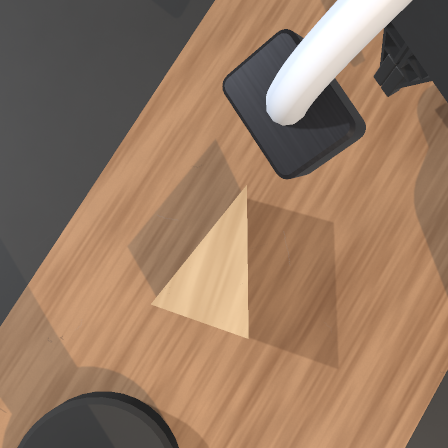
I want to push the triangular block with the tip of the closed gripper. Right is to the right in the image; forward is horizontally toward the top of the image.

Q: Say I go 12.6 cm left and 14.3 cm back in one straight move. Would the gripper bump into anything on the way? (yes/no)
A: yes
